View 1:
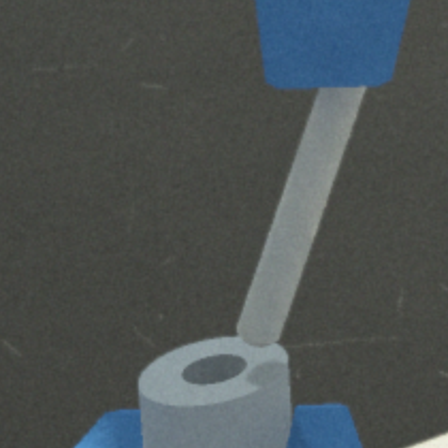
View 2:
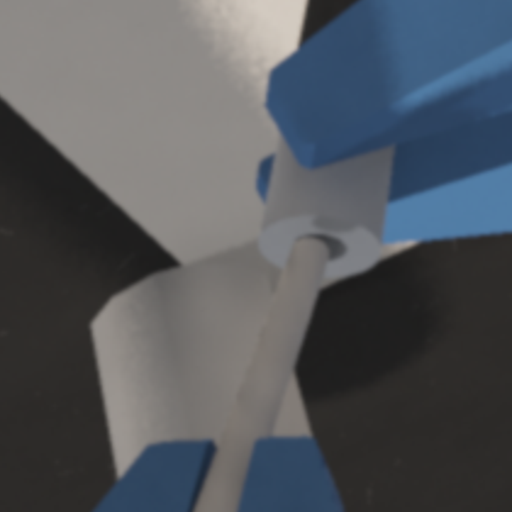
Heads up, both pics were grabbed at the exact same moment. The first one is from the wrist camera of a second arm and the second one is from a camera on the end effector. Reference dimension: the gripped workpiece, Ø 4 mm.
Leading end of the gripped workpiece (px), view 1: [255, 340]
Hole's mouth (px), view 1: [214, 369]
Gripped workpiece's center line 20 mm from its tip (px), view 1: [324, 139]
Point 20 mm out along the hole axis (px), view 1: [199, 161]
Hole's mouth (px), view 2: [320, 247]
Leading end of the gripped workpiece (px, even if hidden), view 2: [311, 248]
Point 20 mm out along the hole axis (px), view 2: [290, 431]
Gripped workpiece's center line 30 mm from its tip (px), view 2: [230, 482]
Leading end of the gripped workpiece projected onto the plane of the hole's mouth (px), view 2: [315, 229]
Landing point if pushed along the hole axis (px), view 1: [256, 363]
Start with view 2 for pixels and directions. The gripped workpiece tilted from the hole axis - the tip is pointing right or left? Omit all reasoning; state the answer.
Right
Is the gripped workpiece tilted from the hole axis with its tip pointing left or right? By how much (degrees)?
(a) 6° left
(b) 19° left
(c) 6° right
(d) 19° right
c
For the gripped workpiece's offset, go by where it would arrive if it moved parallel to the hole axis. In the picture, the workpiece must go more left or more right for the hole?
More right
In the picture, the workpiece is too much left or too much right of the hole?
Too much left
